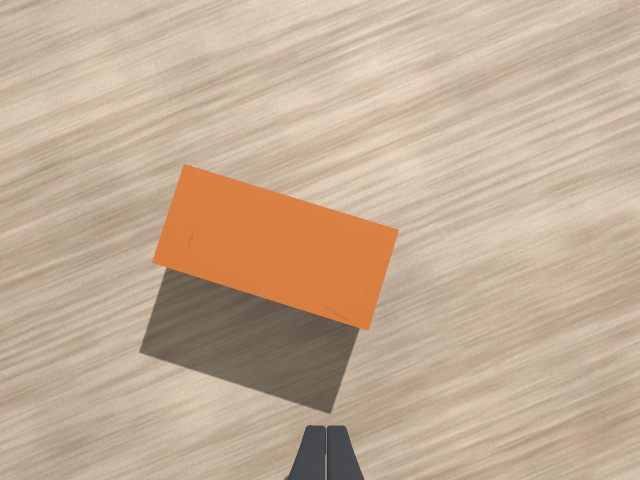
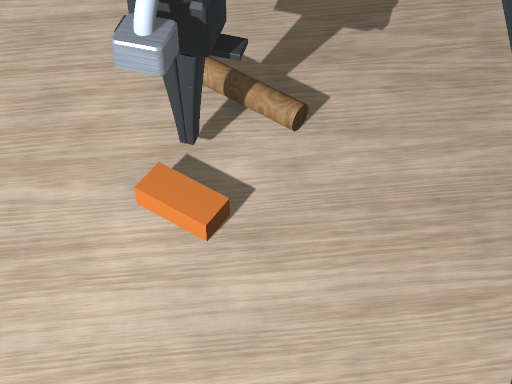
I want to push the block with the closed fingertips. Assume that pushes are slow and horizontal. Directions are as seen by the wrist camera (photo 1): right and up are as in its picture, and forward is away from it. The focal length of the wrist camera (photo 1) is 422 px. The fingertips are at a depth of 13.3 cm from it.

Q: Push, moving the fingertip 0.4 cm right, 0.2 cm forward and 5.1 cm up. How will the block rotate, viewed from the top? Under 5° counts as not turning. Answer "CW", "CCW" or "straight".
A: CCW
